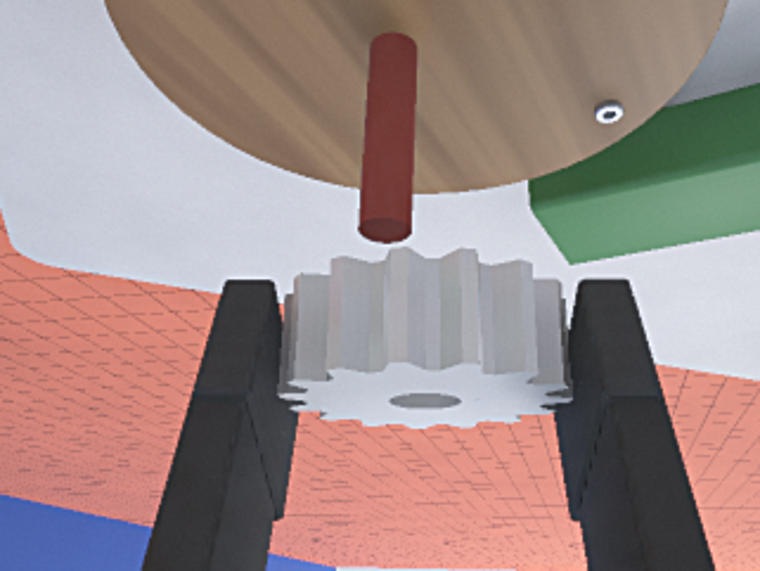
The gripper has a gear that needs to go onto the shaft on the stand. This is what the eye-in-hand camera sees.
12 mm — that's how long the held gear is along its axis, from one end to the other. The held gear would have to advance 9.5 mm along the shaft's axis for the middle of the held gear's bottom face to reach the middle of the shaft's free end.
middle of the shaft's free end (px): (384, 231)
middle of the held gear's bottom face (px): (424, 304)
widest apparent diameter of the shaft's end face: 54 px
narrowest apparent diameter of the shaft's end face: 26 px
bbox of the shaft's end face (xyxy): [358, 217, 411, 243]
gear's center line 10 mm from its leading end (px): (425, 381)
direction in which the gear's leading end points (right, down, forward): [0.01, -0.94, 0.34]
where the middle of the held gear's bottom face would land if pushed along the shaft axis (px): (426, 237)
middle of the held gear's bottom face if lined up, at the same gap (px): (381, 298)
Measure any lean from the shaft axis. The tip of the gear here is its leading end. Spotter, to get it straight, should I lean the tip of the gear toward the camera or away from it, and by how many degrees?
Away from the camera, 3°
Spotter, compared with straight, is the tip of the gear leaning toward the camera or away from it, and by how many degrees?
Toward the camera, 3°
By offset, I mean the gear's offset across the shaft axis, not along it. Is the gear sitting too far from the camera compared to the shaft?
Yes
